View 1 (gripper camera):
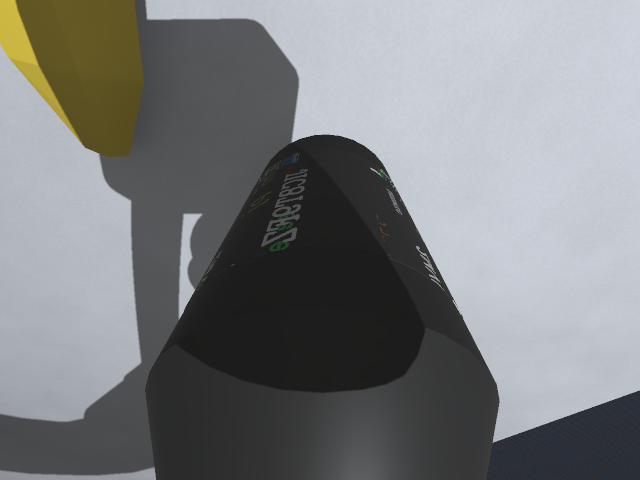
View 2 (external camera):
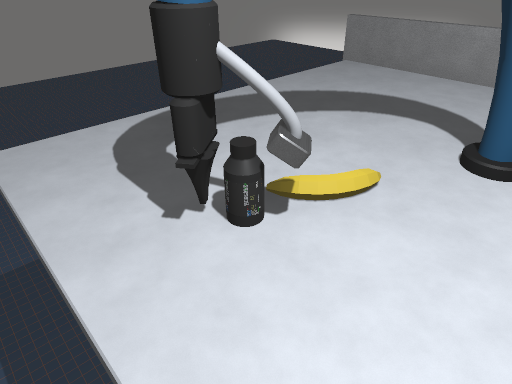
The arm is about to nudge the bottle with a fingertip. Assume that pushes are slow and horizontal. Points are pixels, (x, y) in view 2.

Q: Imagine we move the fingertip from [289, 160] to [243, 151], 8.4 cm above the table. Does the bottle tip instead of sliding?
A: Yes.
